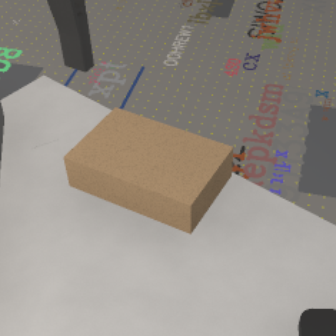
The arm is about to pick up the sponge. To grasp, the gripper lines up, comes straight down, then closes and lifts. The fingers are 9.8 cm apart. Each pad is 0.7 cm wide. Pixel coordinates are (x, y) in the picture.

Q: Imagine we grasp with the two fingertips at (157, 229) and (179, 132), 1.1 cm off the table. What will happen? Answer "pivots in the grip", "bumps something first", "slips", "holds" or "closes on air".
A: holds
